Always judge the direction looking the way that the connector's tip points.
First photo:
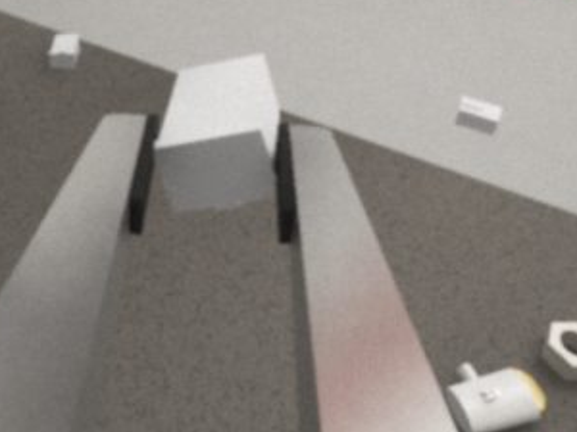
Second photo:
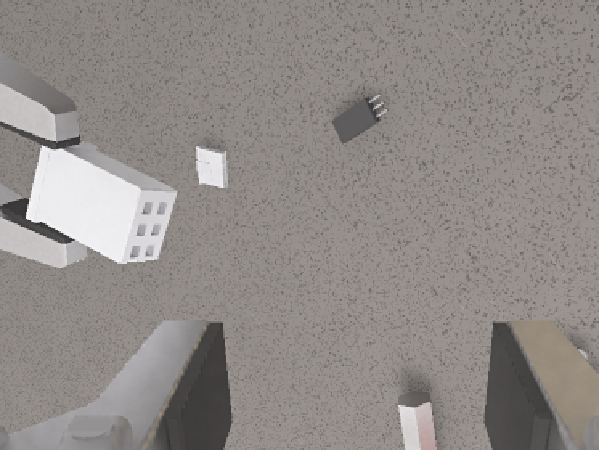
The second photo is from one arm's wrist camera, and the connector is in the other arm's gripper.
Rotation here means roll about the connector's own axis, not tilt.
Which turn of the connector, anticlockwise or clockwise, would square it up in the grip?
clockwise
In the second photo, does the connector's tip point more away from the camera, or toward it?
toward
